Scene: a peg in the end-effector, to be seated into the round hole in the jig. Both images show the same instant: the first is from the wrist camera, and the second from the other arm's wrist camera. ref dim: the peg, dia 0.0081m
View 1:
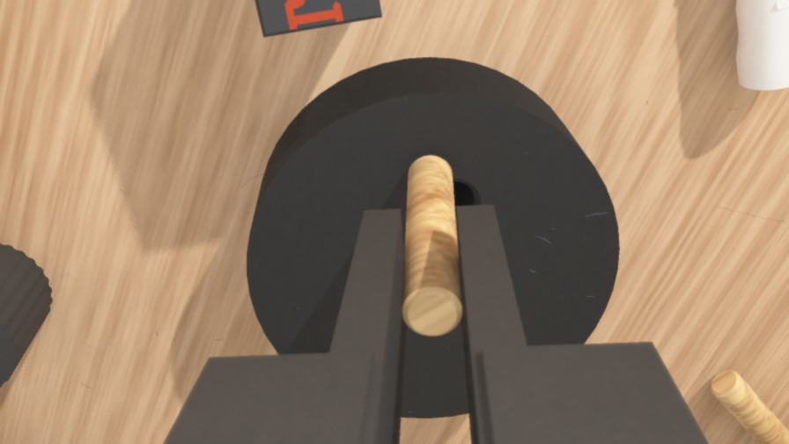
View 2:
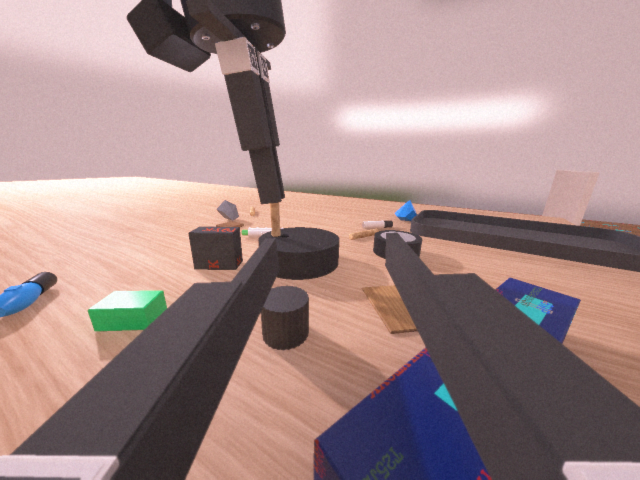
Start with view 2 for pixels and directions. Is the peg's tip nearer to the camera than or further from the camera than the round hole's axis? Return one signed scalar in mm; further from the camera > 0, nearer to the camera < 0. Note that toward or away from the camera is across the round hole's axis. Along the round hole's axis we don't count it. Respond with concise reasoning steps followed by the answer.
View 2: tip at (276, 235), round hole at (284, 235)
View 1: tip at (430, 174), round hole at (453, 203)
Let g be the gap along the axis, d the offset away from view 2's camera, and s the offset to the right in view 2
s ≈ -7.9 mm
In view 2 it looks 0.4 mm out along the axis: 0.95 g + 0.3 d + 0.01 s = 0.4
In view 1 it looks -2.7 mm across the axis (right is positive): 1.0 d + 0.04 s = -2.7
Solving: g = 1.3 mm, d = -2.4 mm
So: -2.4
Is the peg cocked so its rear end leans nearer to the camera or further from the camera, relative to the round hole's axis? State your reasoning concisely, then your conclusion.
If it were straight, the peg would be seen about 73° from end-on
It's seen about 68° from end-on
Its rear end leans 73 - 68 = 5° nearer to the camera, so its tip points further from the camera
So: Nearer
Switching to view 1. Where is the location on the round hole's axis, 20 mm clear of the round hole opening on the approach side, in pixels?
(468, 255)
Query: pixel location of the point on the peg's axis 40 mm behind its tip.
(432, 293)
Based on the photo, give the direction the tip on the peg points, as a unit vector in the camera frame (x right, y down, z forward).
[0.03, -0.47, 0.88]
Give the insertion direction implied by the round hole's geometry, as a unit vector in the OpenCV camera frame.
[-0.05, -0.45, 0.89]
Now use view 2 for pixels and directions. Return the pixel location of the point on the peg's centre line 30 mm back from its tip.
(274, 204)
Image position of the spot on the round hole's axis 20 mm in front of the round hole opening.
(284, 214)
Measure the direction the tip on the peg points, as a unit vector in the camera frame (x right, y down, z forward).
[-0.03, 0.92, 0.40]
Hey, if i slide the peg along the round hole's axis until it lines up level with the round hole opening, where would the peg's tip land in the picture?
(276, 236)
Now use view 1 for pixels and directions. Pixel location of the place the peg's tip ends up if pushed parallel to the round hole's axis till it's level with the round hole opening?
(429, 171)
